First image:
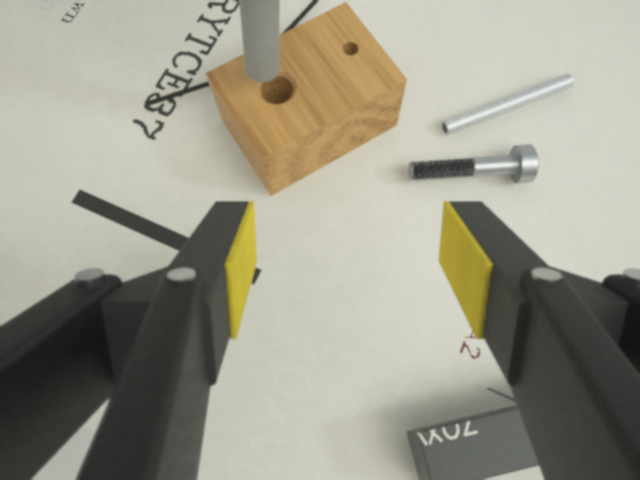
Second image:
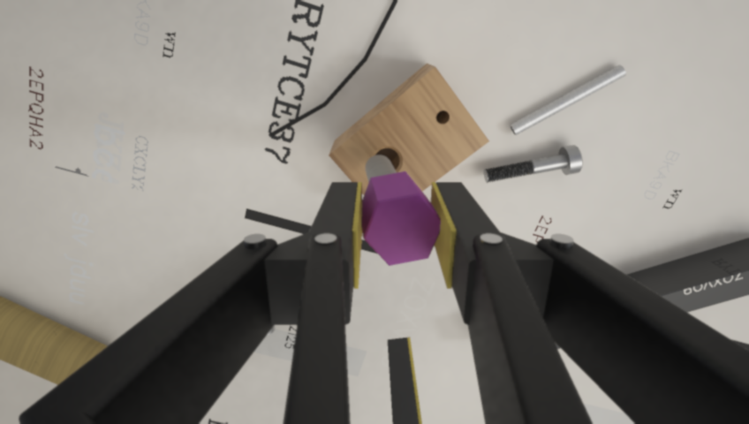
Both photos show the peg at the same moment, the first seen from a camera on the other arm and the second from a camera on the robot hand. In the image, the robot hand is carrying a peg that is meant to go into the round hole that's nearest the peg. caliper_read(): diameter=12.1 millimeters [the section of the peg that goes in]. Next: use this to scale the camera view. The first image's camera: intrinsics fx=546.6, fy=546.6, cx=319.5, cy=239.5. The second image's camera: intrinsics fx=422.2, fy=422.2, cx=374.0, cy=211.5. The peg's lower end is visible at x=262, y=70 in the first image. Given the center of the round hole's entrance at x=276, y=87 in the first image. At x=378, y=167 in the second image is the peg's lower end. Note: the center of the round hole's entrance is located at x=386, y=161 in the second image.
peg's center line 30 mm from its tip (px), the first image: x=259, y=5
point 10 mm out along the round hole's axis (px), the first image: x=273, y=70
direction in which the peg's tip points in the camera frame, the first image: [-0.07, 0.36, 0.93]
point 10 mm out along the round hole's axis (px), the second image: x=387, y=167
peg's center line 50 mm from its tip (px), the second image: x=392, y=201
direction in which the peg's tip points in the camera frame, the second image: [-0.09, -0.33, 0.94]
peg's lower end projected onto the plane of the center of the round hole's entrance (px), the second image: x=378, y=161
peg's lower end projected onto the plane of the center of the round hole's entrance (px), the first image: x=265, y=86

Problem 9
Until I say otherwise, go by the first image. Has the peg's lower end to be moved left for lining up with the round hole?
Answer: no

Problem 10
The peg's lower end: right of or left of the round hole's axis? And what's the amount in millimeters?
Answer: left, 4.0 mm

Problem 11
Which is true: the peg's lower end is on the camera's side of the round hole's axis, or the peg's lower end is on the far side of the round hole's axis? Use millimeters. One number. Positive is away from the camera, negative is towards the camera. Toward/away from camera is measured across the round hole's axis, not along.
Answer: 1.2

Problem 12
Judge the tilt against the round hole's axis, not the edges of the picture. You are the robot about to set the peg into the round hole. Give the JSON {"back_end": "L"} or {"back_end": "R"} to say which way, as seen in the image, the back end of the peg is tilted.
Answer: {"back_end": "R"}

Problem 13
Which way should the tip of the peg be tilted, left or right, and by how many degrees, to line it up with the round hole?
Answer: Right, 5 degrees

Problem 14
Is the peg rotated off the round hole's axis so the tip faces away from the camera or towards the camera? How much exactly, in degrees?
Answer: towards, 1°

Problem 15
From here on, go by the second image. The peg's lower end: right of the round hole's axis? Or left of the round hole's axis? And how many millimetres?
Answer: left, 4.1 mm

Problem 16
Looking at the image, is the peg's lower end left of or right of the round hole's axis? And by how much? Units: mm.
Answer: left, 4.1 mm

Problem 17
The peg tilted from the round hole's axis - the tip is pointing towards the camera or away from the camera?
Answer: away

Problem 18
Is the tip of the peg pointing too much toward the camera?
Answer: No
